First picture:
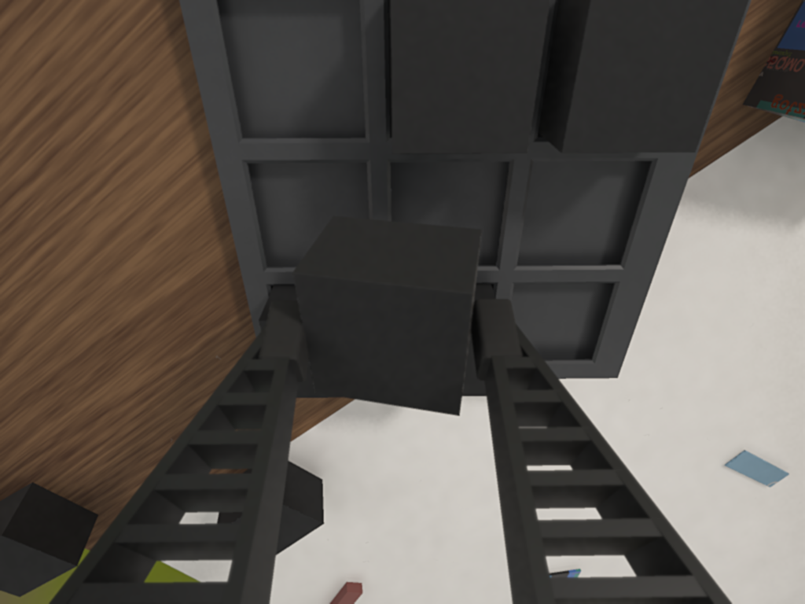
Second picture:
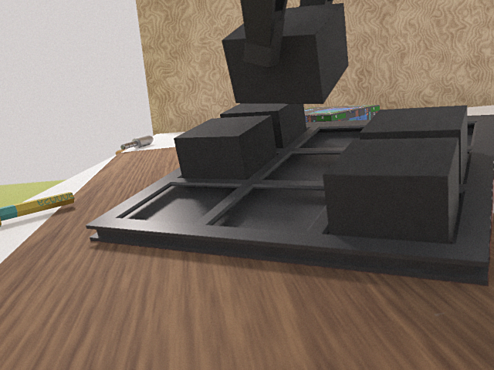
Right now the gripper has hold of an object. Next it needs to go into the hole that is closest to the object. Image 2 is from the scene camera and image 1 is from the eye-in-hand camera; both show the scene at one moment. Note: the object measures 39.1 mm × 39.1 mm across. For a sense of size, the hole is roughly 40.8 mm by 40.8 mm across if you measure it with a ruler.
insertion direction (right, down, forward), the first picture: [-0.01, -0.55, 0.84]
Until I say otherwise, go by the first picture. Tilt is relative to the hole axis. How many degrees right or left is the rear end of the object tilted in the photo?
13° left.
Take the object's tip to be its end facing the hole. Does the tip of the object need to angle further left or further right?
Further left
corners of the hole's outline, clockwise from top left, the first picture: (390, 163), (510, 162), (496, 267), (392, 268)
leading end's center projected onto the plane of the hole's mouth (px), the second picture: (305, 176)
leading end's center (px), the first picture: (405, 283)
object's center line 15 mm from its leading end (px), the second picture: (288, 51)
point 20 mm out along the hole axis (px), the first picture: (453, 243)
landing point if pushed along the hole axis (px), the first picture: (403, 221)
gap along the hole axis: 43.7 mm
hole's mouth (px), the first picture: (447, 218)
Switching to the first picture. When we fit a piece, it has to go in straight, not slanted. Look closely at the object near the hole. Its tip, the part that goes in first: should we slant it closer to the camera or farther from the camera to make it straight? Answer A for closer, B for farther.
B
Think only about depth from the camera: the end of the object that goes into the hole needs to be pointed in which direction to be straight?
Away from the camera
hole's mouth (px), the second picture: (314, 164)
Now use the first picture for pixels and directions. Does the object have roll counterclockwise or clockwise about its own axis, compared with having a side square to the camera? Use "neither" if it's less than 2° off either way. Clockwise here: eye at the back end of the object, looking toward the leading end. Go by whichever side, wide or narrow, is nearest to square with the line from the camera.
counterclockwise
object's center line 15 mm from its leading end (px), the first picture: (394, 316)
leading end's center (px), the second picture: (293, 84)
